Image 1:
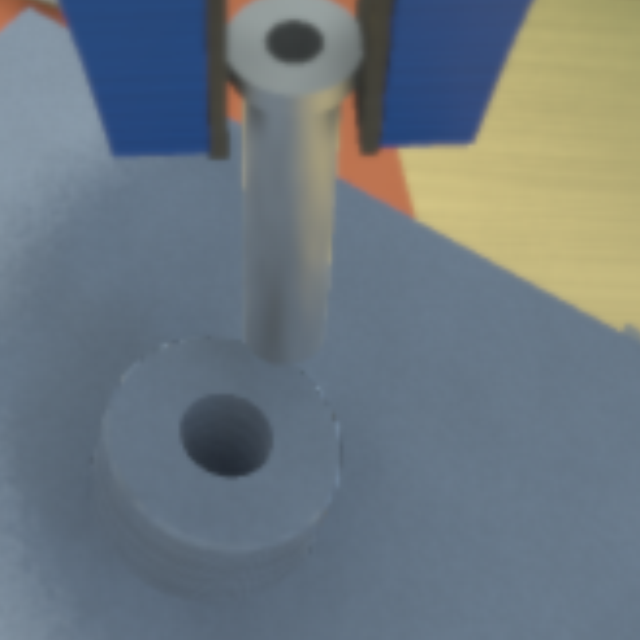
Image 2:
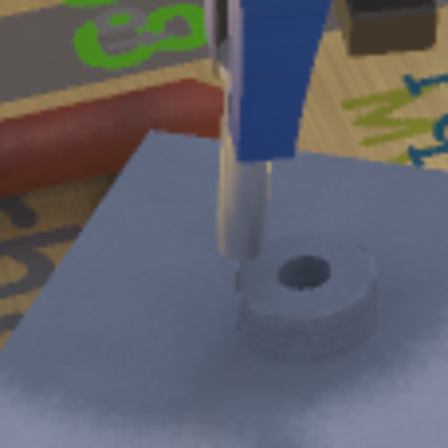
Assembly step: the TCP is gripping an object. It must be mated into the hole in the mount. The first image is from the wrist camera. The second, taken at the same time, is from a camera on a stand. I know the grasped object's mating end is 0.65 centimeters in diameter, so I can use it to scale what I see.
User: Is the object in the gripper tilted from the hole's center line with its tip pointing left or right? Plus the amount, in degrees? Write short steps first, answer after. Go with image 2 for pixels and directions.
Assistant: Tip at [240, 241]
10 mm back along its center line: [243, 187]
If it were straight, that would be at [233, 176]
The difference has a component of 9.8 px right
At about 7.79 px/mm, that's 9.8 / 7.79 = 1.3 mm
Its top leans asin(1.3 / 10) = 7° that way, so its tip points left
So: left, 7°
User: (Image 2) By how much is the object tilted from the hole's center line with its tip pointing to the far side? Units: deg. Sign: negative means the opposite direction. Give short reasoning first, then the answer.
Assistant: Tip at [240, 241]
10 mm back along its center line: [243, 187]
If it were straight, that would be at [233, 176]
The difference has a component of 9.5 px to the near side
At about 4.5 px/mm, that's 9.5 / 4.5 = 2.1 mm
Its top leans asin(2.1 / 10) = 12° that way, so its tip points to the far side
So: 12
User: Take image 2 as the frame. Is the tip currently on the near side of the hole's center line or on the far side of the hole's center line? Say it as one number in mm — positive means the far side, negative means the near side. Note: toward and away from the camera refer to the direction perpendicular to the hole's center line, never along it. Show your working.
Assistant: Image 2: tip at [240, 241], hole at [304, 272]
Image 1: tip at [284, 328], hole at [226, 434]
Let g be the gap along the axis, d the offset away from image 2's camera, and s the offset to the right in image 2
s ≈ -7.8 mm
In image 2 it looks 4.7 mm out along the axis: 0.81 g + 0.59 d + 0.01 s = 4.7
In image 1 it looks 1.4 mm across the axis (right is positive): 0.98 d + 0.22 s = 1.4
Solving: g = 3.6 mm, d = 3.2 mm
So: 3.2
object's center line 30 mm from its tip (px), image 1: [293, 75]
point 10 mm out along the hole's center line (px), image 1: [256, 353]
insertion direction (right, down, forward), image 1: [-0.26, 0.77, 0.58]
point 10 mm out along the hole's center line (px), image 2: [297, 207]
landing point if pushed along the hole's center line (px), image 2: [242, 265]
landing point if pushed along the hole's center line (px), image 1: [273, 356]
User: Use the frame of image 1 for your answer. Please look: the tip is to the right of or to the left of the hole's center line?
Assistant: right
